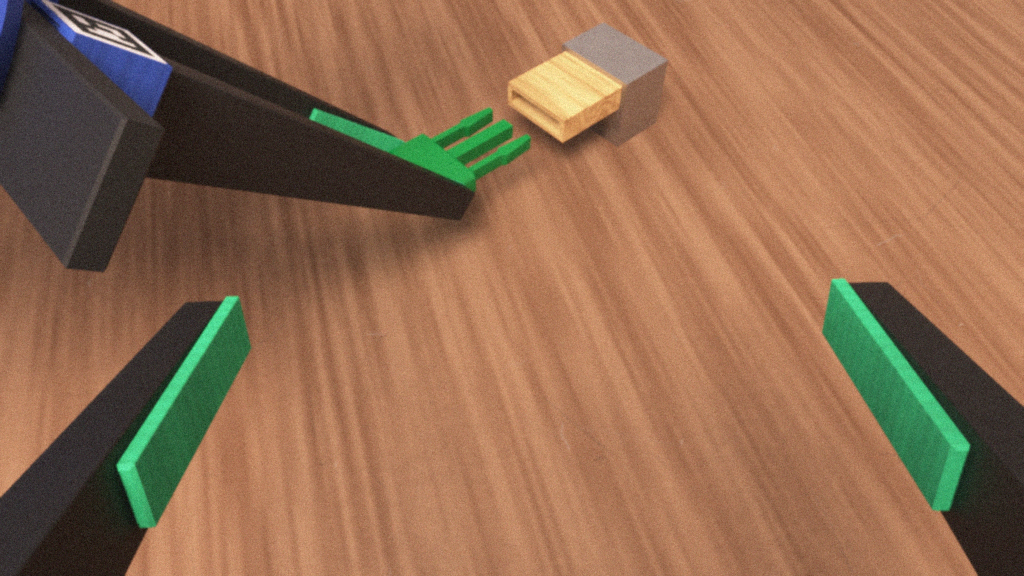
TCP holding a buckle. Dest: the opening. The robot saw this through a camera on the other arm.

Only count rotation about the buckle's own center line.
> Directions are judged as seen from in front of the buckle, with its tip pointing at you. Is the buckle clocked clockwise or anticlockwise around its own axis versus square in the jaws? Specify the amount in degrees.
anticlockwise, 4°
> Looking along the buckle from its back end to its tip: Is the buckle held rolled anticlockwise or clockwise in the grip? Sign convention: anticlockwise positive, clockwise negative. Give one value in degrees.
-4
